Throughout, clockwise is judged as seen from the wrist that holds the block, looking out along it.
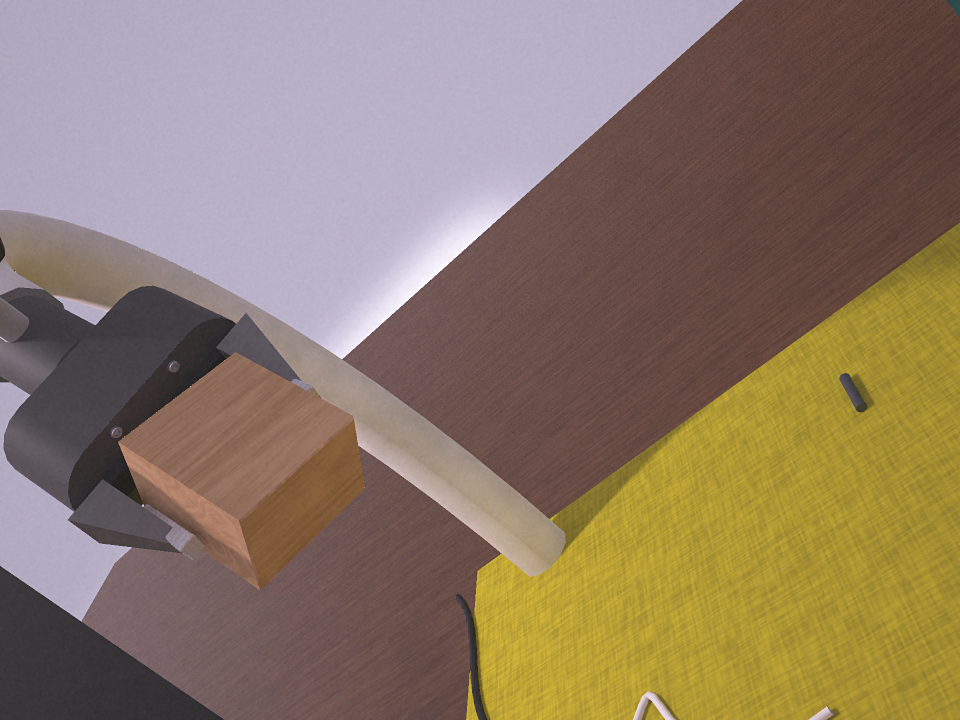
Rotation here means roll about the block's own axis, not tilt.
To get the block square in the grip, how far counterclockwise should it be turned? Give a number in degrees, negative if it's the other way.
-17
